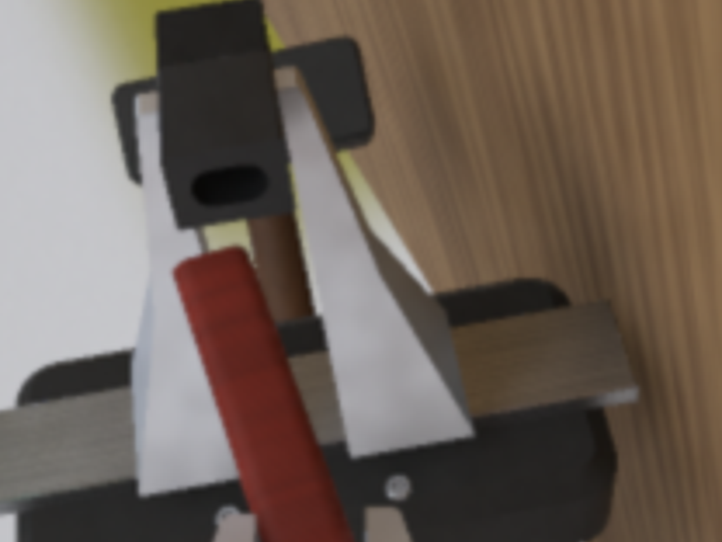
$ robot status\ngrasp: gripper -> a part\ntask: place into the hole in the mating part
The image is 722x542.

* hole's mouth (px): (229, 186)
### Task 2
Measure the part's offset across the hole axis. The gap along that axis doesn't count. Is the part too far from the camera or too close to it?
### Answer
Too close to the camera, by 6.6 mm.
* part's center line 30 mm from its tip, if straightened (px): (224, 446)
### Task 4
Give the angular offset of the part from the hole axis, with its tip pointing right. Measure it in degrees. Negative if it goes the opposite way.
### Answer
-12
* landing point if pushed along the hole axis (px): (201, 148)
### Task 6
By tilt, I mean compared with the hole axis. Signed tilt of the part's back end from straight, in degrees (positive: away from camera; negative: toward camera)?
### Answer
+18°
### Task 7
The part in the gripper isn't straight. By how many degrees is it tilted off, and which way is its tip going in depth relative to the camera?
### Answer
18°, tip toward the camera
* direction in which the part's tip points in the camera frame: [-0.33, -0.83, 0.46]
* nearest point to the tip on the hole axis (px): (241, 301)
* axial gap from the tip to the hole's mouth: 24.3 mm
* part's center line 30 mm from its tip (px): (286, 481)
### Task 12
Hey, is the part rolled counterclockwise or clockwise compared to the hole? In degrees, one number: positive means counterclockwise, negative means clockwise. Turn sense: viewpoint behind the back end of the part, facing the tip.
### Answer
-2
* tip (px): (210, 263)
